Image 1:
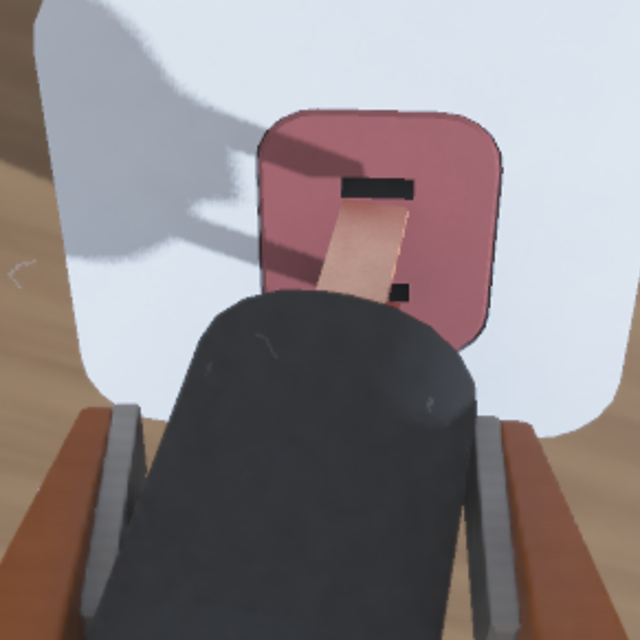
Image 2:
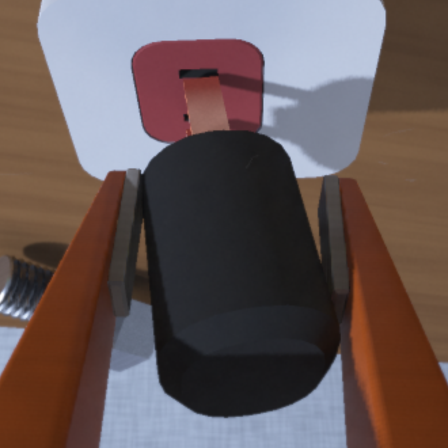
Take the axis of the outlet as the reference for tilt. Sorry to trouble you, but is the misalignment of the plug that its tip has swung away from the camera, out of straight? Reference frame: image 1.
No
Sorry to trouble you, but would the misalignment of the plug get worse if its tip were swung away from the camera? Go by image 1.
No
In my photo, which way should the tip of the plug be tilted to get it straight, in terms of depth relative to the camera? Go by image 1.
Away from the camera
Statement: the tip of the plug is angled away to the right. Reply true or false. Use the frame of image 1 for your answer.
true
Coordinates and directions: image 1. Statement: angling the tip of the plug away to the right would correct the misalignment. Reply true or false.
false
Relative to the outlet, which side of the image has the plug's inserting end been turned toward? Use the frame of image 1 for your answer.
Right
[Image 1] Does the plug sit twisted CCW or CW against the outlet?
It sits twisted 2° CW.
